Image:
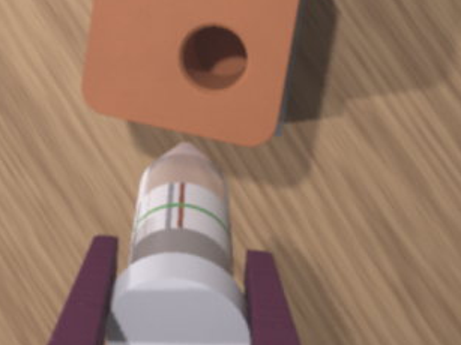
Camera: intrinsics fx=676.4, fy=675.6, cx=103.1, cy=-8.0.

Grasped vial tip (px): (186, 151)
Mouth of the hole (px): (214, 58)
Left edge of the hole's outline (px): (181, 57)
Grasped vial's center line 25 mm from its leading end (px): (183, 212)
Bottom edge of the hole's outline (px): (213, 90)
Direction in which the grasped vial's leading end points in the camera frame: [0.14, -0.30, 0.94]
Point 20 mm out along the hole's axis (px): (205, 69)
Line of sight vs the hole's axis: 11°
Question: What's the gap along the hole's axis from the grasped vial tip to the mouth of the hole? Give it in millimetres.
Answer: Hard to tell when looking along the axis: about 26 to 48 mm. A look from the side would help.
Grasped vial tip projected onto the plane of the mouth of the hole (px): (209, 108)
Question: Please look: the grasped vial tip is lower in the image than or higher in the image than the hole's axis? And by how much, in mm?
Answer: 15.9 mm lower
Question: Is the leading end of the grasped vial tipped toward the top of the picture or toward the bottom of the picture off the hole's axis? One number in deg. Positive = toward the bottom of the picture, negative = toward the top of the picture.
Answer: -13
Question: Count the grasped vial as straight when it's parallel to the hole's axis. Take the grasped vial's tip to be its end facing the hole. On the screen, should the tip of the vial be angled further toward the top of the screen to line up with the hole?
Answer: No
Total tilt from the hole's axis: 15°
